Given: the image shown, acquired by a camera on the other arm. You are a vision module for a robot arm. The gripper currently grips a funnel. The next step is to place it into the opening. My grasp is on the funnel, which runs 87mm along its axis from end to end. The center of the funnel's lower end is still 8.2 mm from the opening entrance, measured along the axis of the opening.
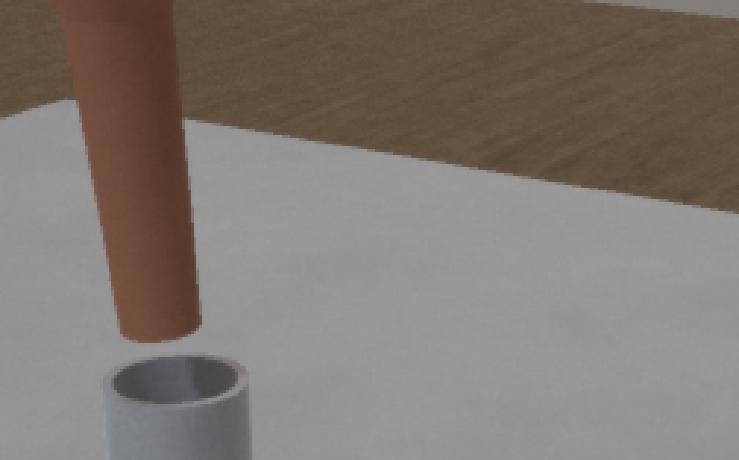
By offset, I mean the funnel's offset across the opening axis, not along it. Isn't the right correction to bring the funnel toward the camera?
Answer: No

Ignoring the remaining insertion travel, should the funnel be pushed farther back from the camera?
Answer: Yes.

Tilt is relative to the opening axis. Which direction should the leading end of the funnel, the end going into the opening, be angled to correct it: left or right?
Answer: left

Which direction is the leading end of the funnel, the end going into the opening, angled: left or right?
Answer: right
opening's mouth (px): (175, 379)
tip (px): (161, 326)
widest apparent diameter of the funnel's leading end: 82 px
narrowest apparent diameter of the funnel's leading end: 30 px
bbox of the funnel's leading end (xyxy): [120, 311, 201, 342]
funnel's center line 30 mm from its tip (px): (128, 93)
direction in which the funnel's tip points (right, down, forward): [0.08, 0.89, 0.45]
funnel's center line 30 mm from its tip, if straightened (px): (146, 91)
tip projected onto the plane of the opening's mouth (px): (165, 386)
